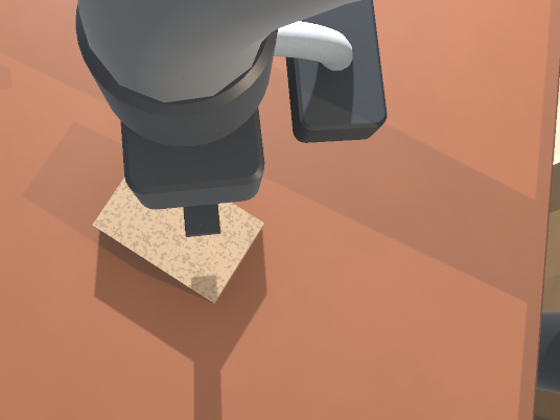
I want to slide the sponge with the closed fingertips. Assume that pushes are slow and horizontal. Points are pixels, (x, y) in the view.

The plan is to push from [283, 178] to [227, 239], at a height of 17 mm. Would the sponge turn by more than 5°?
Yes
